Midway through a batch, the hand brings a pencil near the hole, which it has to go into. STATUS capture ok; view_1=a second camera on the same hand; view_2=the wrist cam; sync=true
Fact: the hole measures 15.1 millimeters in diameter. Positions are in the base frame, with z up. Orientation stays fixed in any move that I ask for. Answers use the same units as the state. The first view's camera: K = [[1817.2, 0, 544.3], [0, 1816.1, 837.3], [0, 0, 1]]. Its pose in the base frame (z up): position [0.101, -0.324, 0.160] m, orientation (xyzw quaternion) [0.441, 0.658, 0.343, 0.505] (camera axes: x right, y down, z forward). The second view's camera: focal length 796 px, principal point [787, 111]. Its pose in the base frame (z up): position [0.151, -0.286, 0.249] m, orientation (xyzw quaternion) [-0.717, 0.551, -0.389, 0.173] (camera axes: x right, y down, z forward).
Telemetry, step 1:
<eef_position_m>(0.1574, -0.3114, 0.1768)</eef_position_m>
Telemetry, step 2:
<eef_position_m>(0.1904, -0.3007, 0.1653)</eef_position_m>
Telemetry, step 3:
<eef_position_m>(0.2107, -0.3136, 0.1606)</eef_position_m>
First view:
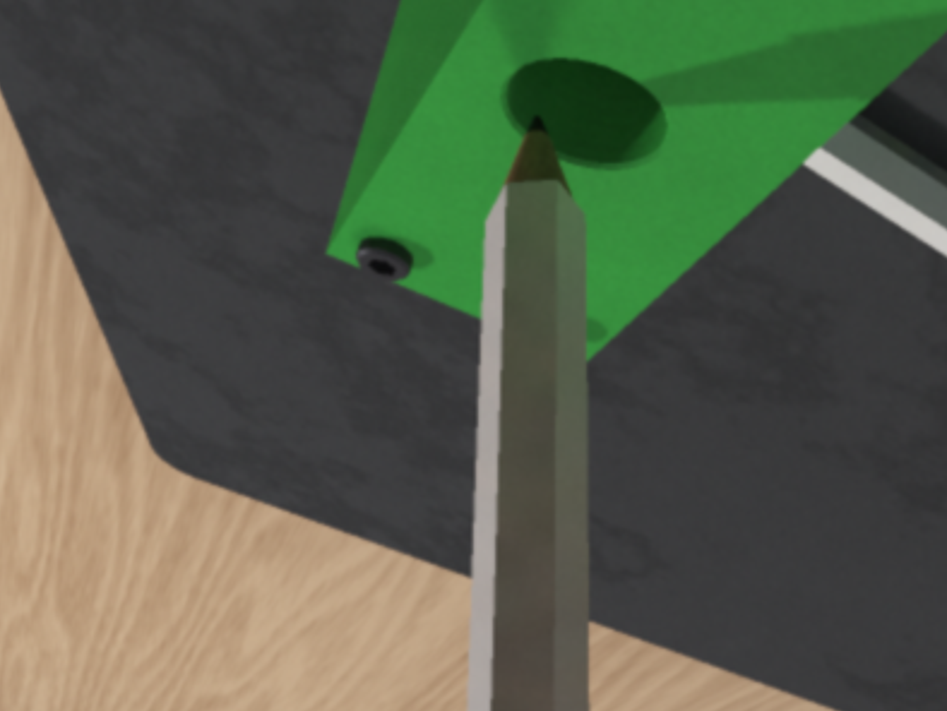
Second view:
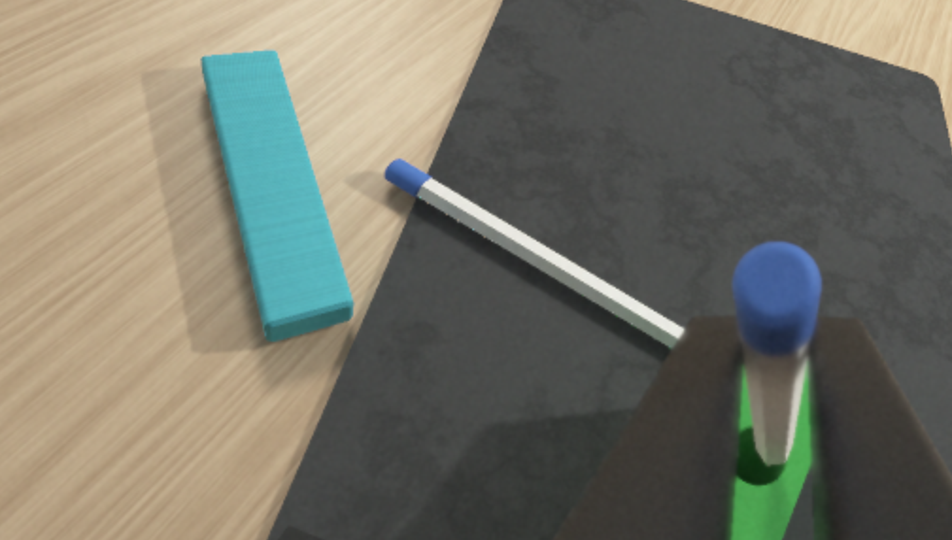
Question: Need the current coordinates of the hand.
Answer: (0.2107, -0.3136, 0.1606)
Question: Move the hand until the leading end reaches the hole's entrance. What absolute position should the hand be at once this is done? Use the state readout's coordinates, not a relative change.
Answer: (0.2101, -0.3096, 0.1589)
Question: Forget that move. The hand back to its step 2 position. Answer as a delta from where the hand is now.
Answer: (-0.0203, 0.0129, 0.0047)
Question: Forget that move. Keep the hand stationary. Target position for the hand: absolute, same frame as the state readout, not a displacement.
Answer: (0.2107, -0.3136, 0.1606)
